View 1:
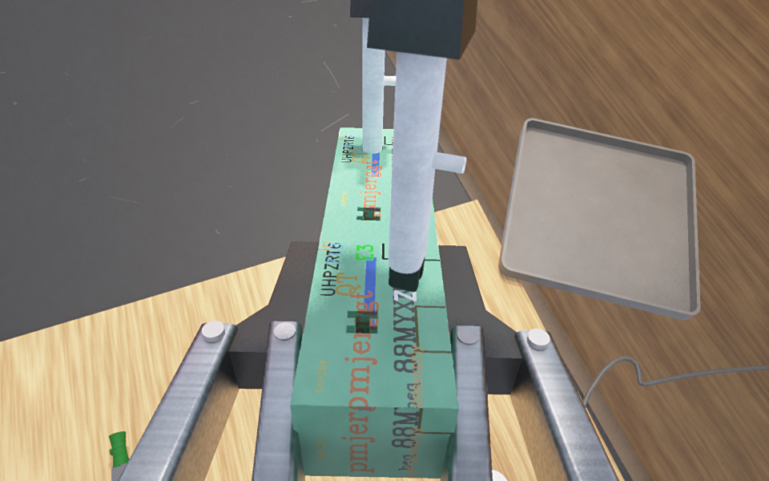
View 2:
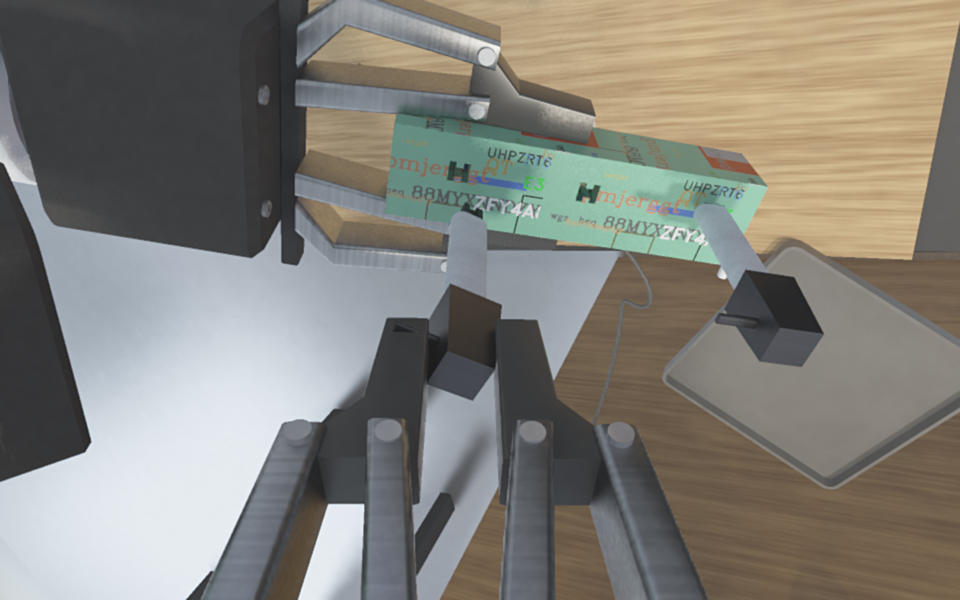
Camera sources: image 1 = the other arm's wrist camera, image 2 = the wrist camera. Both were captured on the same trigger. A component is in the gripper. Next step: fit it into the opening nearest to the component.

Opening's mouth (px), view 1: [362, 321]
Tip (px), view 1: [405, 282]
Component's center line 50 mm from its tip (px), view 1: [425, 17]
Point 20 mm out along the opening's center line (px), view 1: [362, 241]
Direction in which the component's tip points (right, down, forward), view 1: [-0.03, 0.78, 0.63]
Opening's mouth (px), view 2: [458, 172]
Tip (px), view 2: [469, 211]
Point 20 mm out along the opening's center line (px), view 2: [458, 207]
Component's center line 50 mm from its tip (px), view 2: [463, 321]
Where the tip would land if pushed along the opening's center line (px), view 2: [469, 200]
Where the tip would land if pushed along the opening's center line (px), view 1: [404, 305]
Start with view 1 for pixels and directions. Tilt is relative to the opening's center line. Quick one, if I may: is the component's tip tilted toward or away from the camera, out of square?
Away
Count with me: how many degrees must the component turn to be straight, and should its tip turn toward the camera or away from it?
2 degrees, toward the camera.
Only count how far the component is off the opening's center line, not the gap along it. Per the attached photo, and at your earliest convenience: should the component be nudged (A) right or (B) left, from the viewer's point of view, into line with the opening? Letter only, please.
B
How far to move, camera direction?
5 mm toward the camera.
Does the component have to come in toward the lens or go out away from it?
in
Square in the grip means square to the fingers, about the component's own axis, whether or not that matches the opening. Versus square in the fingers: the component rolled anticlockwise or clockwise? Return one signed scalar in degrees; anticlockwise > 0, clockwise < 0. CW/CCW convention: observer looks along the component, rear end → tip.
-25
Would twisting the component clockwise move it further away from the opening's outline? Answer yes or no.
Yes
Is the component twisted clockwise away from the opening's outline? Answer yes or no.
Yes
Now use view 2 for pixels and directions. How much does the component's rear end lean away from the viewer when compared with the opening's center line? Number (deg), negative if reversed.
0
